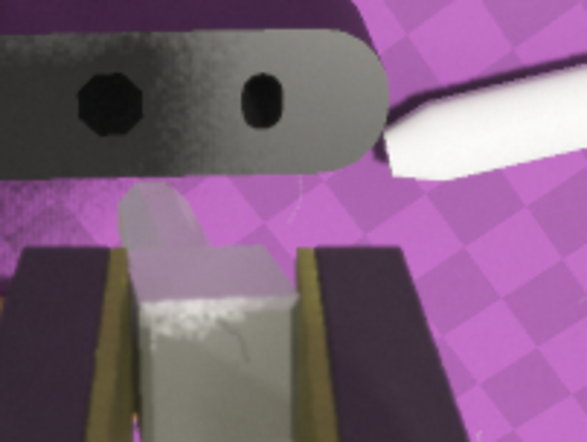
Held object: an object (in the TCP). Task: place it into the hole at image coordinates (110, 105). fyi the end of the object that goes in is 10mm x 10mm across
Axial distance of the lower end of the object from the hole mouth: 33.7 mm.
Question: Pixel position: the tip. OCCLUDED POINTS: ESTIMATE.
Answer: (152, 216)
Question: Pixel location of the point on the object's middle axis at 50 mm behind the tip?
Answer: (191, 307)
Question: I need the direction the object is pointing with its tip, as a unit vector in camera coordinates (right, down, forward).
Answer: [-0.13, -0.32, 0.94]
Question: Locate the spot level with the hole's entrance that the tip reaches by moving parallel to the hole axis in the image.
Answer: (154, 135)
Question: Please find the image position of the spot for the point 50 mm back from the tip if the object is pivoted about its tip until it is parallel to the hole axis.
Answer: (147, 388)
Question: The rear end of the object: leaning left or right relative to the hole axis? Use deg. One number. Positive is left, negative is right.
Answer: -5
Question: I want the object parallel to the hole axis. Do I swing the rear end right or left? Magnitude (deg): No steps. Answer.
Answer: Left, 5 degrees
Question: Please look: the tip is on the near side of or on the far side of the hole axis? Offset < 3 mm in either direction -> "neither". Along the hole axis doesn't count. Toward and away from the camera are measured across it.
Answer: Far side
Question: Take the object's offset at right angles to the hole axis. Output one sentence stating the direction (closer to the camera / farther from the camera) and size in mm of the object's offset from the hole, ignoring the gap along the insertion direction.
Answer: The object is 4.5 mm farther from the camera.
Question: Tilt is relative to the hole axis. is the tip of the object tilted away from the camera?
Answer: yes
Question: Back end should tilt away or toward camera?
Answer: away
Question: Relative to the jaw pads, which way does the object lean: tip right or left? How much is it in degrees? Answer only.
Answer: Left, 7 degrees
